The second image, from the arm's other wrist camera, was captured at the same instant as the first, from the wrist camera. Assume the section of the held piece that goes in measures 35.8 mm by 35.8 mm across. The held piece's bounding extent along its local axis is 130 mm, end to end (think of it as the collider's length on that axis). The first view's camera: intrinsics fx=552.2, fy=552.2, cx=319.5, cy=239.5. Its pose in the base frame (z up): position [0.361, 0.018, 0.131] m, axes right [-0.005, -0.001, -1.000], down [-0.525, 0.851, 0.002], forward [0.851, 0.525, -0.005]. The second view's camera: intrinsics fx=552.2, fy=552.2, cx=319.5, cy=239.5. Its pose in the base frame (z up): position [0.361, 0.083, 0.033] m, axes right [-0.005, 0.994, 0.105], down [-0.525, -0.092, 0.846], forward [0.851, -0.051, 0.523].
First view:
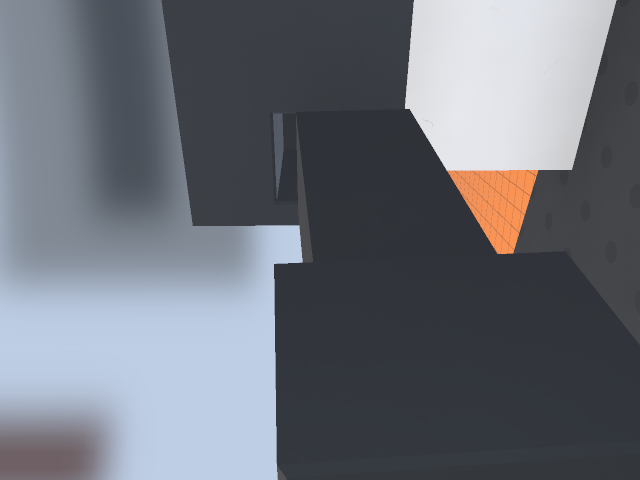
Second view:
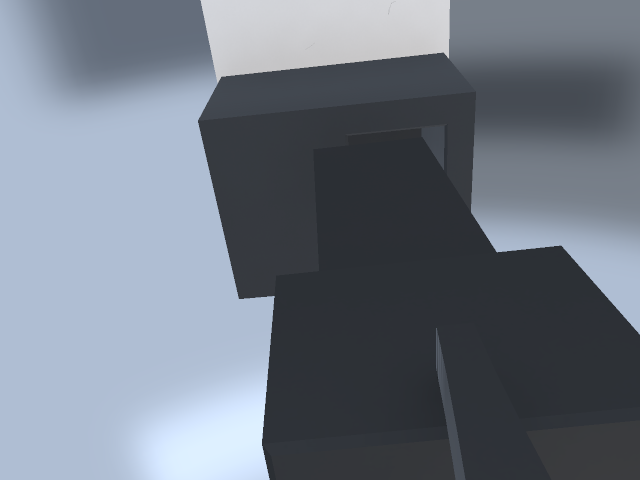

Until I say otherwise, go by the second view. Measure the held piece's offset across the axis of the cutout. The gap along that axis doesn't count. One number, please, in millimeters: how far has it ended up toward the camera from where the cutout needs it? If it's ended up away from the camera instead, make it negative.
+11.3 mm
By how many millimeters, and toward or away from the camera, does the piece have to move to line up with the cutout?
11.3 mm away from the camera.
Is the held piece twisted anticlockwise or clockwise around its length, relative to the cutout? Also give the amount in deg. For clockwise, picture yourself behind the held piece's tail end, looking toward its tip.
0.0°
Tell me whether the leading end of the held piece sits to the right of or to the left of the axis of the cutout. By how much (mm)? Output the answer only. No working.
11.0 mm left
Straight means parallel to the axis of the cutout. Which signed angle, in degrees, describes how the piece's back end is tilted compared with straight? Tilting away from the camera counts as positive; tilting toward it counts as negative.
-3.8°
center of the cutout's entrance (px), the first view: (322, 160)
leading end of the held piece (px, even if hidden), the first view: (350, 161)
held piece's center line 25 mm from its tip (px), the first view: (361, 197)
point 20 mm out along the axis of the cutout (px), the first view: (322, 182)
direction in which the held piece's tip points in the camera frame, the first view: [-0.08, -0.55, 0.83]
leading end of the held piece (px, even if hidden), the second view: (370, 192)
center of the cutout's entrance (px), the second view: (397, 175)
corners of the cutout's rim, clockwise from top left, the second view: (347, 136), (445, 126), (443, 211), (354, 220)
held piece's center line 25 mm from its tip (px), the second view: (379, 223)
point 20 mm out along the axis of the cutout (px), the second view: (404, 198)
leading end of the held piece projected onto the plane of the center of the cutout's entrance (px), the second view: (364, 157)
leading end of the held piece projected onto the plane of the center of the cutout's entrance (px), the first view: (346, 129)
